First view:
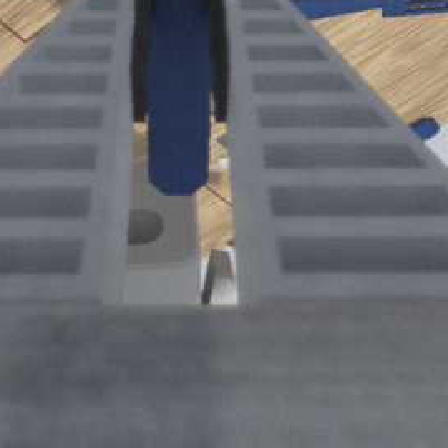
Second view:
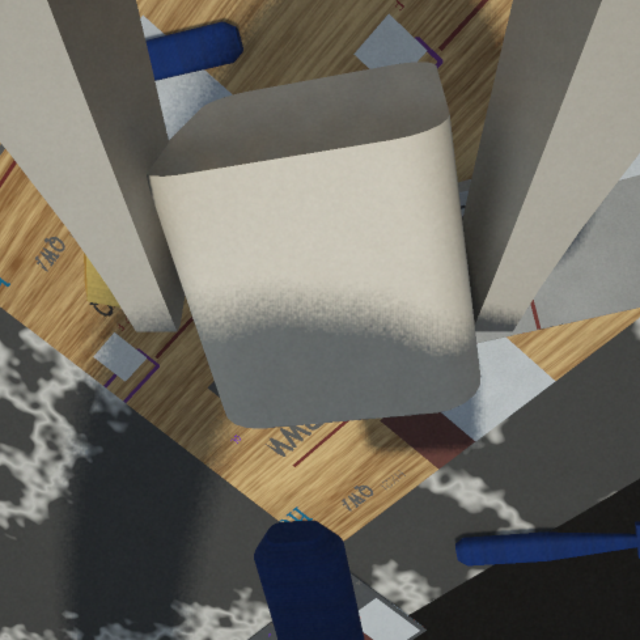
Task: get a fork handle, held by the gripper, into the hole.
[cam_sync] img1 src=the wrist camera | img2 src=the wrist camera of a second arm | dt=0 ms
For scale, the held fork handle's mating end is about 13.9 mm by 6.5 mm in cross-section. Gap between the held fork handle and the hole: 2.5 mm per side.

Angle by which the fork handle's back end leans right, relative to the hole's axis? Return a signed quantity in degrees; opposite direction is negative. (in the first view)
1.4

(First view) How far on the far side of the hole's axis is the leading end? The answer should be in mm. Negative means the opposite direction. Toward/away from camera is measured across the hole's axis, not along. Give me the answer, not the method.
-10.1

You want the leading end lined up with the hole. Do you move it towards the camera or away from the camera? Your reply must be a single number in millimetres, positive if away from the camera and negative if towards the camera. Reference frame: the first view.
10.1

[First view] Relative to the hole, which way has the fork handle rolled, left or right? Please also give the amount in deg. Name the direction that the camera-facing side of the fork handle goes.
2.2° left

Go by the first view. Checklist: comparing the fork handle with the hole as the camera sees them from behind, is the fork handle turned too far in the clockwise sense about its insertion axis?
Yes

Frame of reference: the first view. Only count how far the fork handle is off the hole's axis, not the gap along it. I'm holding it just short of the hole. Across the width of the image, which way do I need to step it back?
To the left.

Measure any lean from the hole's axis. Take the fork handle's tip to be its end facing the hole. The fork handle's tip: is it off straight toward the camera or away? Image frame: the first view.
Away, by 2.4°.

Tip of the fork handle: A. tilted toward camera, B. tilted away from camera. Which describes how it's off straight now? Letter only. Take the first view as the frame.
B
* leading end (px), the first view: (178, 189)
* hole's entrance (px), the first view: (127, 226)
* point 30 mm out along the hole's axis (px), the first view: (120, 136)
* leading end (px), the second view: (294, 531)
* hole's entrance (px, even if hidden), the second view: (359, 365)
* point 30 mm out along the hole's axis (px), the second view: (391, 512)
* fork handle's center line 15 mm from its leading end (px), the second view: (311, 600)
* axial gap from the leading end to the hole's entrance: 21.7 mm
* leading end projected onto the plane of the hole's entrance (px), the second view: (258, 419)
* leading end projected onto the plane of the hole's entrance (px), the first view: (180, 255)

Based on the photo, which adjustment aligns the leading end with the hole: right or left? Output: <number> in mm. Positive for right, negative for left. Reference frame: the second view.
15.4

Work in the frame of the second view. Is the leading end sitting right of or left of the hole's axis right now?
left

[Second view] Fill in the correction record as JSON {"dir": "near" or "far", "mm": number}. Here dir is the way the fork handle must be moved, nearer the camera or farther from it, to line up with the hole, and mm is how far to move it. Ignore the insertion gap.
{"dir": "far", "mm": 5.6}

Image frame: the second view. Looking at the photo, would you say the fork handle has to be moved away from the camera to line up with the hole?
Yes
